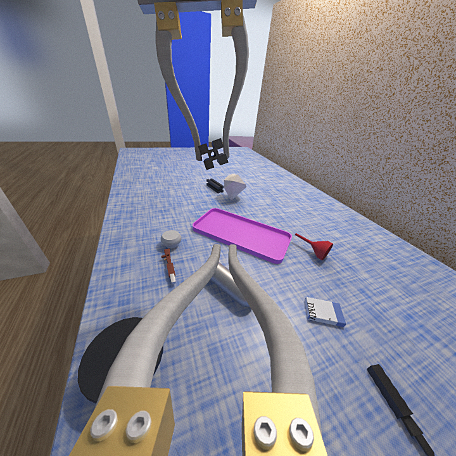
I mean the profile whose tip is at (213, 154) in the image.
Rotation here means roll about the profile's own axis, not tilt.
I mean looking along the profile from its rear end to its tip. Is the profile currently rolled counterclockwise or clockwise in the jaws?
Clockwise
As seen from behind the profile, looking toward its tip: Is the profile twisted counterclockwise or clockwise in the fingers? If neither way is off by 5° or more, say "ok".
Clockwise
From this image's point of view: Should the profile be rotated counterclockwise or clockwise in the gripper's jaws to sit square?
Clockwise
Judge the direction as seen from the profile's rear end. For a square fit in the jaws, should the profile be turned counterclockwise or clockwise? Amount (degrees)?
14° counterclockwise
